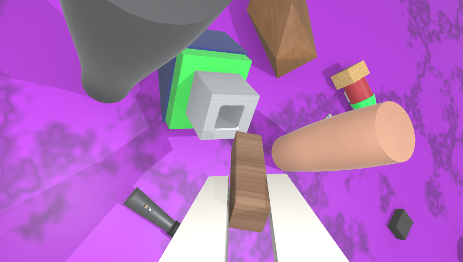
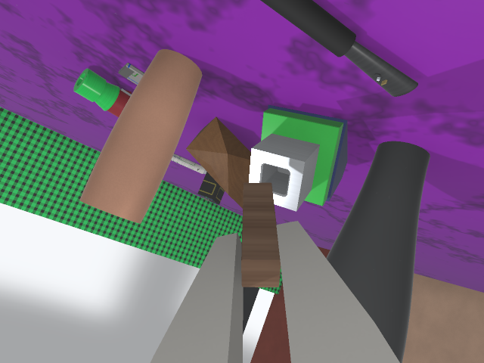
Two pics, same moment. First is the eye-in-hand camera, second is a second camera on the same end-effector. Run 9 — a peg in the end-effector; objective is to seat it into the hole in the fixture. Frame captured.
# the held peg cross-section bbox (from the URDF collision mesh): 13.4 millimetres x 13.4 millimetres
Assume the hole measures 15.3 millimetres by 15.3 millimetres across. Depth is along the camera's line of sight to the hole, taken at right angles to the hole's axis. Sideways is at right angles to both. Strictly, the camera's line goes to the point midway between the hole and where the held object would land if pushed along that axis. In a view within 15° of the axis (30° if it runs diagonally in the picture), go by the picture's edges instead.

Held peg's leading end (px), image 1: (246, 143)
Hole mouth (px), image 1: (230, 118)
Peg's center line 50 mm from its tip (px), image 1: (249, 216)
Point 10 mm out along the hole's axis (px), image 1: (237, 128)
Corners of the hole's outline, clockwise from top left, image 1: (221, 106), (245, 106), (237, 128), (214, 129)
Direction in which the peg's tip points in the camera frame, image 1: [0.02, -0.51, 0.86]
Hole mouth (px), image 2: (274, 180)
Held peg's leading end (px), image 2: (257, 194)
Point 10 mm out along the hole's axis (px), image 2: (266, 187)
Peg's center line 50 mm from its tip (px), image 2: (260, 271)
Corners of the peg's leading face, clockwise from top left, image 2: (243, 182), (271, 182), (270, 205), (243, 205)
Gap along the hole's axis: 21.5 mm
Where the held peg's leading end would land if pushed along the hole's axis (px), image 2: (274, 177)
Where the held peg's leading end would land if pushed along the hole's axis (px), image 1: (229, 120)
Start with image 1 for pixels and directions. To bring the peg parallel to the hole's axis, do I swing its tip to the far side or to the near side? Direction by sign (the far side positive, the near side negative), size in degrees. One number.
-20.7
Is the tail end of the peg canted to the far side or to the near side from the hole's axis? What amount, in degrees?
Near side, 20.7 deg
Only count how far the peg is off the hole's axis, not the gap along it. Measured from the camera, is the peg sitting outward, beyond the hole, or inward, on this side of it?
Outward
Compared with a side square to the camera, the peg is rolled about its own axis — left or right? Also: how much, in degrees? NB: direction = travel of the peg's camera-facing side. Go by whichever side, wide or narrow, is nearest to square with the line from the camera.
Right, 15.0 deg
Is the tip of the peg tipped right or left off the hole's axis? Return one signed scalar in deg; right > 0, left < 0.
17.4
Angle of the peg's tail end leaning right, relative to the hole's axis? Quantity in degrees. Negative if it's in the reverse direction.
-17.4
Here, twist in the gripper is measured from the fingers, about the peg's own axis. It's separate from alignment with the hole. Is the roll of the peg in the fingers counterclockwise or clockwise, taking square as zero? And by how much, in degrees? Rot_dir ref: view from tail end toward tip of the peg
Clockwise, 15.0 deg
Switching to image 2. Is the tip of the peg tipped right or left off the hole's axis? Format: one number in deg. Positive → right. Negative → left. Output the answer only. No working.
-23.4
